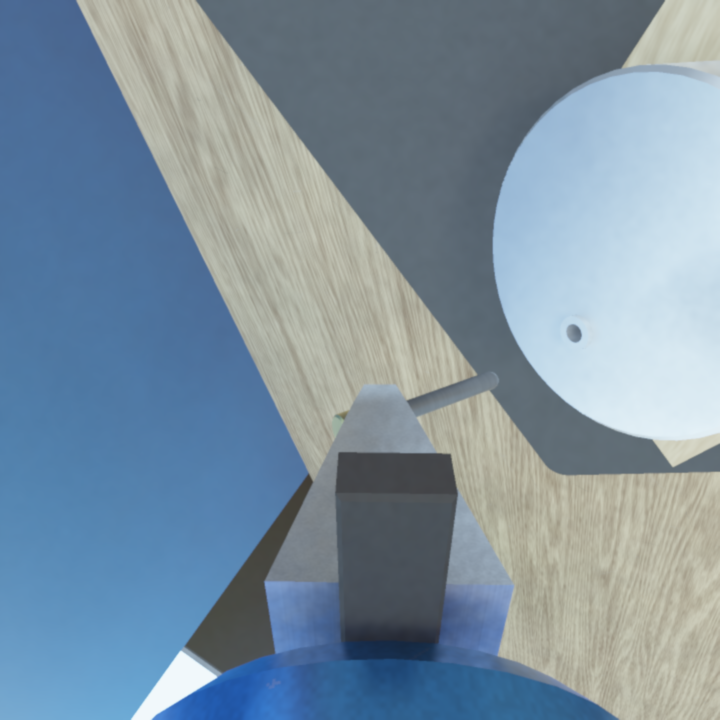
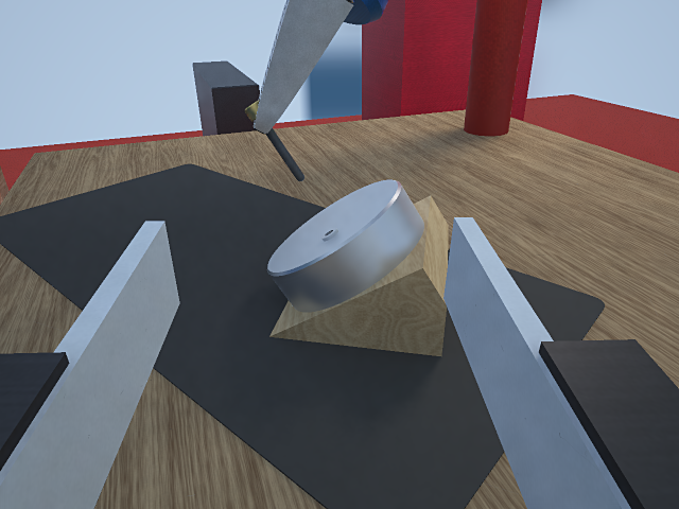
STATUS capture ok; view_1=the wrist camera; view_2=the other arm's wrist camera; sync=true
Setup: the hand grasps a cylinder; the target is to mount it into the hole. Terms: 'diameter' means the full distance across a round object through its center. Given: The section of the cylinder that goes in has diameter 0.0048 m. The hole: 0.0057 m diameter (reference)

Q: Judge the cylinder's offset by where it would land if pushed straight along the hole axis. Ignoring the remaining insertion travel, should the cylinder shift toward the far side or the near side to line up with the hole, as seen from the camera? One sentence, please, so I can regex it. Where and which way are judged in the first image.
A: It should shift toward the far side.

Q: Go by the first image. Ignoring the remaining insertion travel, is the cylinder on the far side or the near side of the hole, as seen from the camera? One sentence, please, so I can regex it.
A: It is on the near side.

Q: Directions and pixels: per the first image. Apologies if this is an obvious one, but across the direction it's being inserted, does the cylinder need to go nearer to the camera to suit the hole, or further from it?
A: further

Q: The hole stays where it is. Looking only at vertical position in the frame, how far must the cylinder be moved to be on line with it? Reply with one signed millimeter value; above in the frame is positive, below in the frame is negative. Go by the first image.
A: +4.5 mm

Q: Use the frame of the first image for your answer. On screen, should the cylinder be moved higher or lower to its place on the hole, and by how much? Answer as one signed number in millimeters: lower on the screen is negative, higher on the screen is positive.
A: +4.5 mm

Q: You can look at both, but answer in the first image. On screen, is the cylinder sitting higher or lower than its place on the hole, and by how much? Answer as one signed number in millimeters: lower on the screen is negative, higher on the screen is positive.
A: -4.5 mm
